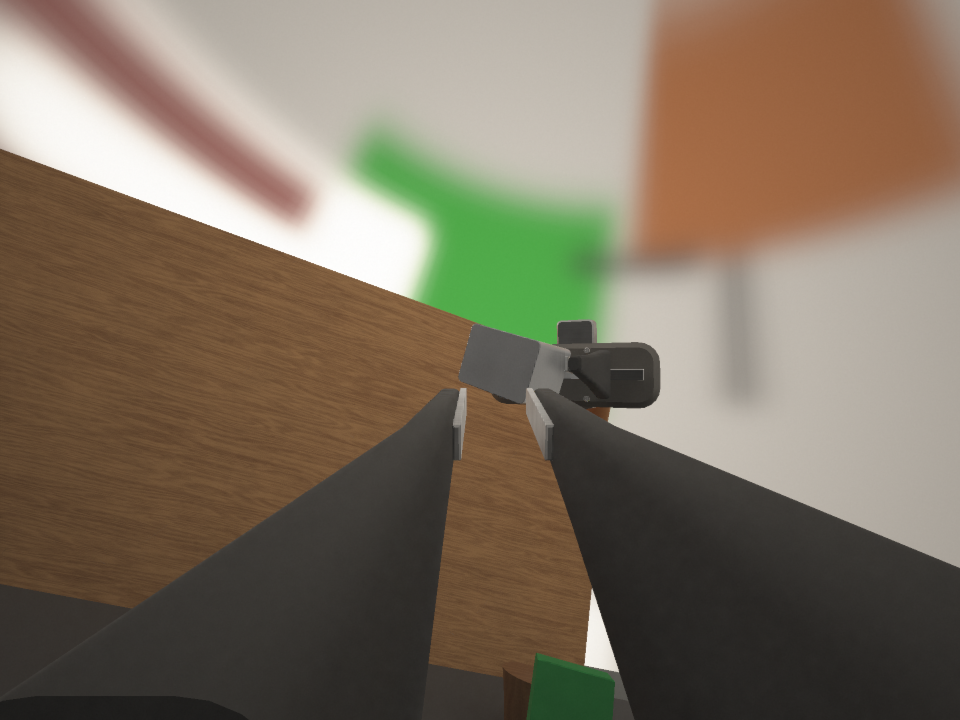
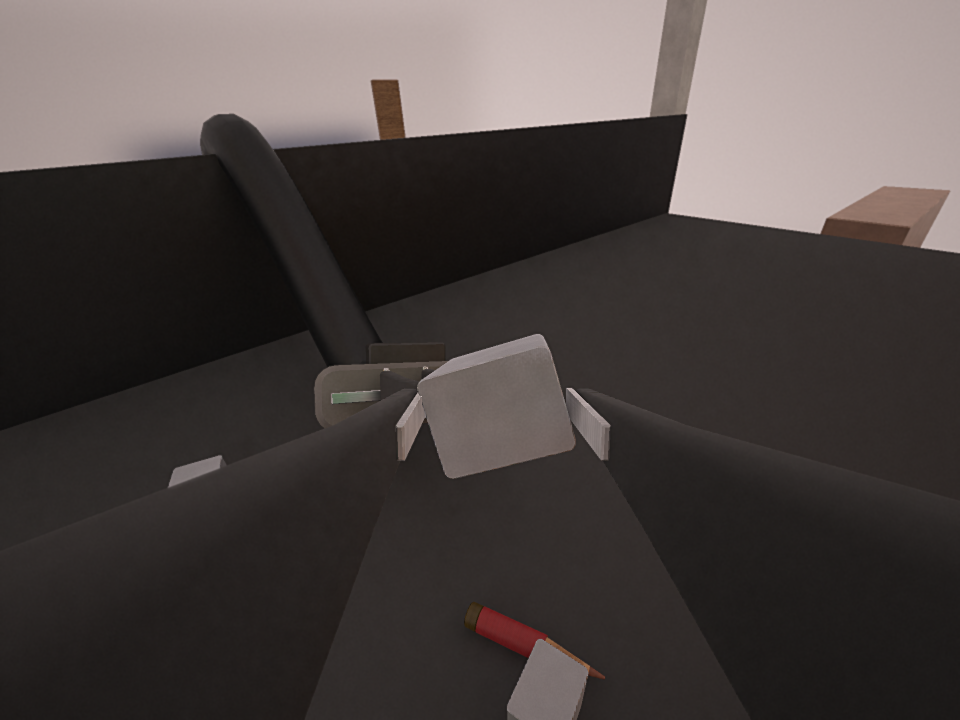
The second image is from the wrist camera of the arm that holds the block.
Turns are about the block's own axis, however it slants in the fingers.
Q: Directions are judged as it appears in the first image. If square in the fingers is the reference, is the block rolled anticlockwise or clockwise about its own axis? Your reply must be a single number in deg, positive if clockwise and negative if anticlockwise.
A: +17

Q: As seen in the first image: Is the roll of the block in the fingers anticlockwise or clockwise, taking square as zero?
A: clockwise

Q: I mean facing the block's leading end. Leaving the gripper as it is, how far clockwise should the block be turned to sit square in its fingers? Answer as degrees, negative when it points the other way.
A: -17

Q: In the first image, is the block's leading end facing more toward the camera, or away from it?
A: toward
